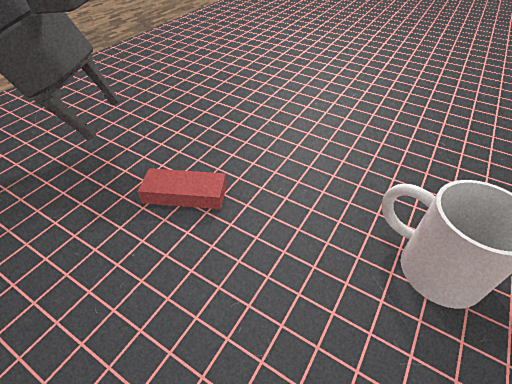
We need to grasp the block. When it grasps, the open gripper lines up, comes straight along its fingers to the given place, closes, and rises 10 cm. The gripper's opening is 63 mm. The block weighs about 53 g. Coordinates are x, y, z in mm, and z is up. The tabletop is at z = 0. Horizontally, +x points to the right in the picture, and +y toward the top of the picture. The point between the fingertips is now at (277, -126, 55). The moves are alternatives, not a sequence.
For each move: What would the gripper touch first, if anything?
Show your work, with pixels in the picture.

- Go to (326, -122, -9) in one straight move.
Path of the gripper's tip: (104, 118) to (161, 159)
Height above the table: 55 mm to -9 mm
After 67 mm, a finger hits the table at (141, 171).
Answer: The table

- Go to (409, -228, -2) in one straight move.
Path of the gripper's tip: (104, 118) to (218, 220)
Height above the table: 55 mm to -2 mm
After 139 mm, a finger hits the block at (189, 171).
Answer: The block

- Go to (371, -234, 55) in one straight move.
Path of the gripper's tip: (104, 118) to (169, 185)
Height above the table: 55 mm to 55 mm
Nothing is in the way.
Answer: Nothing

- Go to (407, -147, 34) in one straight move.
Path of the gripper's tip: (104, 118) to (219, 144)
Height above the table: 55 mm to 34 mm
Nothing is in the way.
Answer: Nothing

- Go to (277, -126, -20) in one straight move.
Path of the gripper's tip: (104, 118) to (125, 168)
Height above the table: 55 mm to -20 mm
After 53 mm, a finger hits the table at (106, 173).
Answer: The table
